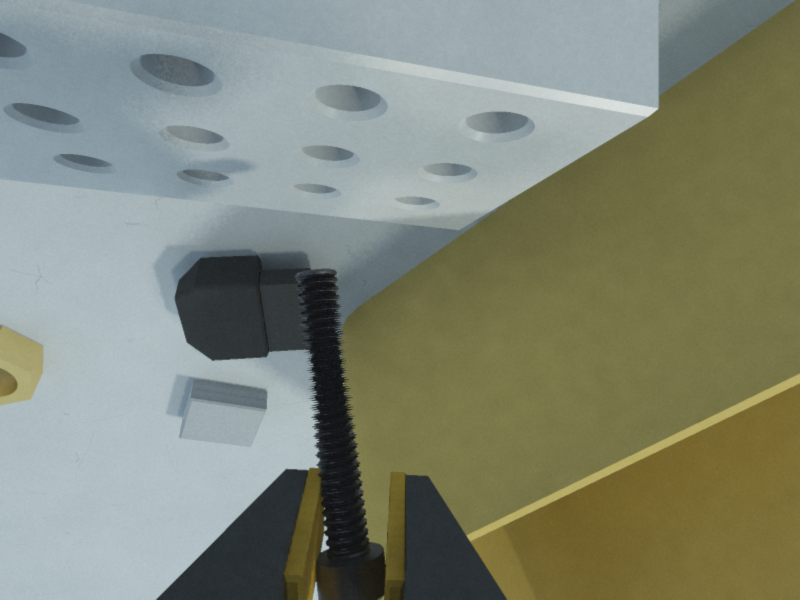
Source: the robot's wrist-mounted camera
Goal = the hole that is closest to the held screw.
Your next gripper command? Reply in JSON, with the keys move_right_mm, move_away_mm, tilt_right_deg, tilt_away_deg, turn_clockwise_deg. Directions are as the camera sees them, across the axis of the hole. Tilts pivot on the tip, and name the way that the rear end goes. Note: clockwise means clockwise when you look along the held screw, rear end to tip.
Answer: {"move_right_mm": 0.5, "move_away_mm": 1.2, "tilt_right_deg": -10, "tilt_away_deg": 1, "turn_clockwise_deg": 0}
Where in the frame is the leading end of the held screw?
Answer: (316, 272)
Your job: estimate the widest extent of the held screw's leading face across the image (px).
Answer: 42 px
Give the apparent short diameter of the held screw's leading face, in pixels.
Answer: 7 px
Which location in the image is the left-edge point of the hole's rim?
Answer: (301, 154)
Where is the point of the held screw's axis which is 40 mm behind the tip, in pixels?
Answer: (350, 569)
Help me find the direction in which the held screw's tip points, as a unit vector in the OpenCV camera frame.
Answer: [-0.13, -0.99, 0.10]
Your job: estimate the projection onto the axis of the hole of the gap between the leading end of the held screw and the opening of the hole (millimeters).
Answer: 17 mm
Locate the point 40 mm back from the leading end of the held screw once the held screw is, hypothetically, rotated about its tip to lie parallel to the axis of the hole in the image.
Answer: (295, 571)
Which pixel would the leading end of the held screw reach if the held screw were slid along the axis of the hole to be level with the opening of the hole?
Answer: (324, 154)
